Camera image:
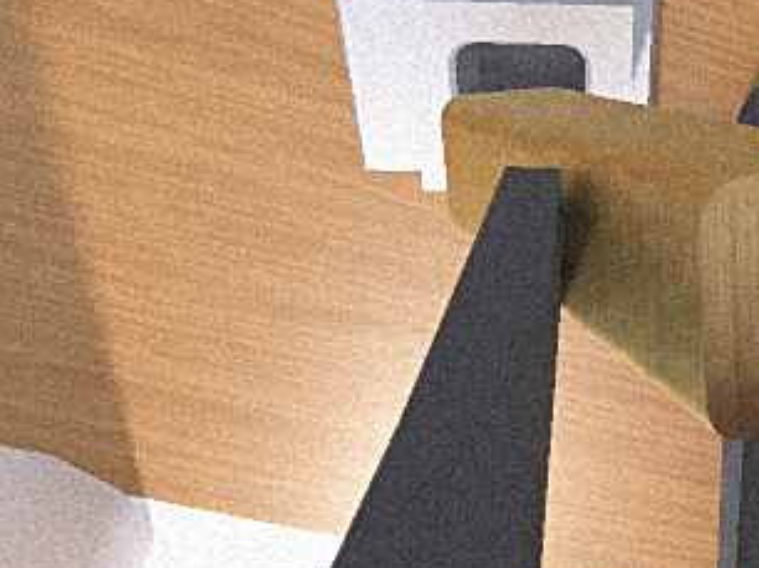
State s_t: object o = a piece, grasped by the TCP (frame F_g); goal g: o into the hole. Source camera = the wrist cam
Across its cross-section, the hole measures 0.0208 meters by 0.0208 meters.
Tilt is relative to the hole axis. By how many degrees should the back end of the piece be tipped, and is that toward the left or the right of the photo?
18°, toward the left.

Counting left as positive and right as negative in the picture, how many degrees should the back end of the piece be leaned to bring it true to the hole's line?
18°

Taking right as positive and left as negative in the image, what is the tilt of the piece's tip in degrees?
-18°

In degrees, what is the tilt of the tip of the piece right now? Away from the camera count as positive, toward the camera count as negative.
+30°
